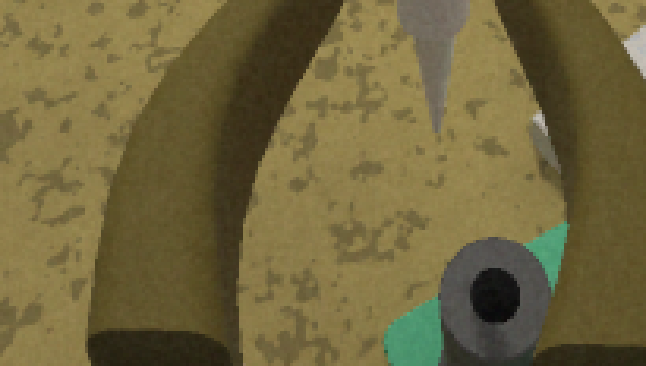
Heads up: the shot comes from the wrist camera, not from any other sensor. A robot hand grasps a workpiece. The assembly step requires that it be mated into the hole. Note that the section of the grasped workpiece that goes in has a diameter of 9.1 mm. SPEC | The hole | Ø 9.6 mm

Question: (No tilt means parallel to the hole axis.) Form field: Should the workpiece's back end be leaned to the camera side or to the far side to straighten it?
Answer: The back end should be leaned 3° to the camera side.
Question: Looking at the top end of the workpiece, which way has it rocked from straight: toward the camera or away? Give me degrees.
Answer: Away from the camera, 3°
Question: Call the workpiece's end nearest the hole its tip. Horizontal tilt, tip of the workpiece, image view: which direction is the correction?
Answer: Right
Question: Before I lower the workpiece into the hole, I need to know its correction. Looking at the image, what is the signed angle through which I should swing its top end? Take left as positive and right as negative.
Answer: 2°
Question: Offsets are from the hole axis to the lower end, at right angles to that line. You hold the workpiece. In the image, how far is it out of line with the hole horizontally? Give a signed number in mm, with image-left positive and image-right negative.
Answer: +8.8 mm
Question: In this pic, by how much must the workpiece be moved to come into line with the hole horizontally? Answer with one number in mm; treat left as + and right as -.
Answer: -8.8 mm
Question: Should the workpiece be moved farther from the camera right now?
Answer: No
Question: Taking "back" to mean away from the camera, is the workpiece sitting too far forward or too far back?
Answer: too far back
